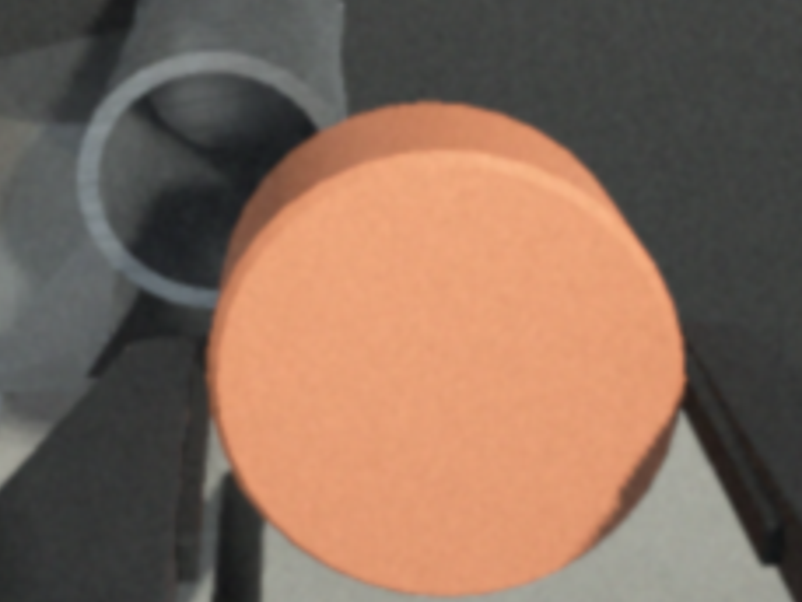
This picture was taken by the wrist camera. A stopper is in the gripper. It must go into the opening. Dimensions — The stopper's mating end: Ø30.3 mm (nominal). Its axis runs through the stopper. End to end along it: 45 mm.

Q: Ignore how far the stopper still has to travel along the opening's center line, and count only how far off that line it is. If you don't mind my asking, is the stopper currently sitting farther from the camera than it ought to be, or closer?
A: farther
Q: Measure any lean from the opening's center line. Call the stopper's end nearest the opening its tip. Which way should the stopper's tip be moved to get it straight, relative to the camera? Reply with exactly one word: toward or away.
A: toward
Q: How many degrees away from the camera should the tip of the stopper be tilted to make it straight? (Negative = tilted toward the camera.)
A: -6°
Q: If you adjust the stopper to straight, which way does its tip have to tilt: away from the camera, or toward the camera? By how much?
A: Toward the camera, 6 degrees
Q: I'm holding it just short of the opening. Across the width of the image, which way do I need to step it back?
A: To the left.
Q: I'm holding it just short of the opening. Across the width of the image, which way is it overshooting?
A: To the right.
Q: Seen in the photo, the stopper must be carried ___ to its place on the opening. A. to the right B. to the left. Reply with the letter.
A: B
